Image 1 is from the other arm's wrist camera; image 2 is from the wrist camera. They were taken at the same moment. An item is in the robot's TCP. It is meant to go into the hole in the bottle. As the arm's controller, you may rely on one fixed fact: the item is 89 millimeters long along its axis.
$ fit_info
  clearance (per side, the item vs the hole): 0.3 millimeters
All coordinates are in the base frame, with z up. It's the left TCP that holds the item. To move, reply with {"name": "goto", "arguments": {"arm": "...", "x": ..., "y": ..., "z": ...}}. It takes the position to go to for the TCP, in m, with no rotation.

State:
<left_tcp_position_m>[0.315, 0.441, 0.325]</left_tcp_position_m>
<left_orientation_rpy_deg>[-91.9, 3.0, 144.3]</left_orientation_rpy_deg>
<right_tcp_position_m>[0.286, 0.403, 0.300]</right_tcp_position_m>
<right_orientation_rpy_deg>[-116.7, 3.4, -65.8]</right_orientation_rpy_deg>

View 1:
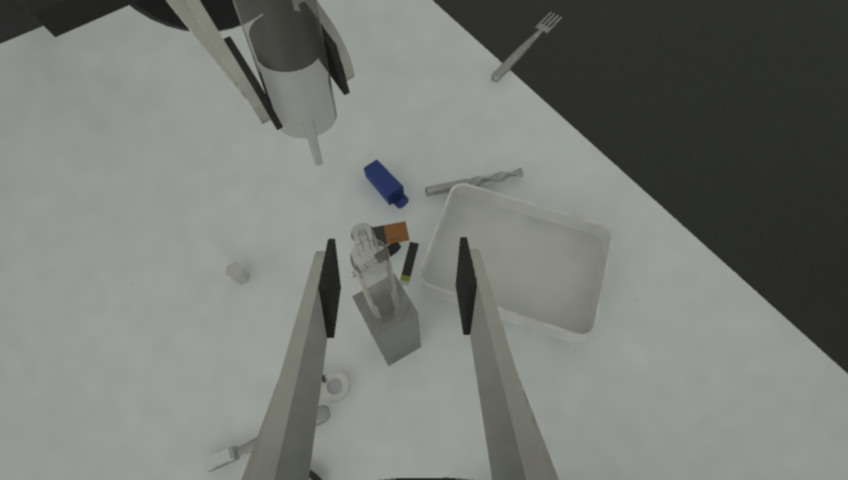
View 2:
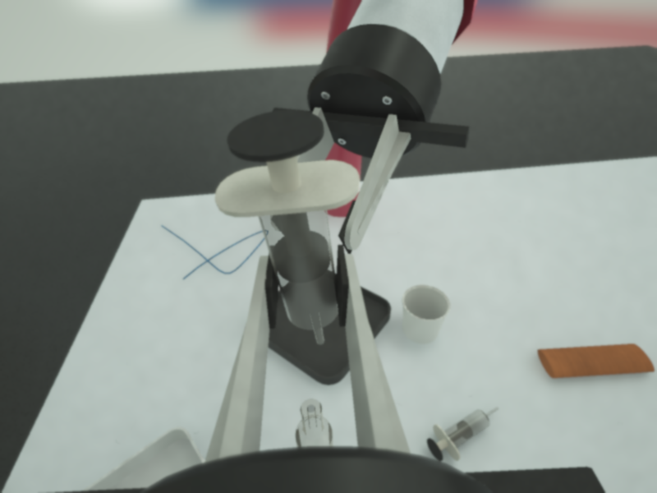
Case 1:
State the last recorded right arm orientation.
[-116.7, 3.4, -65.8]
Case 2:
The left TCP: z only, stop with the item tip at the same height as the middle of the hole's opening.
{"name": "goto", "arguments": {"arm": "left", "x": 0.315, "y": 0.441, "z": 0.266}}
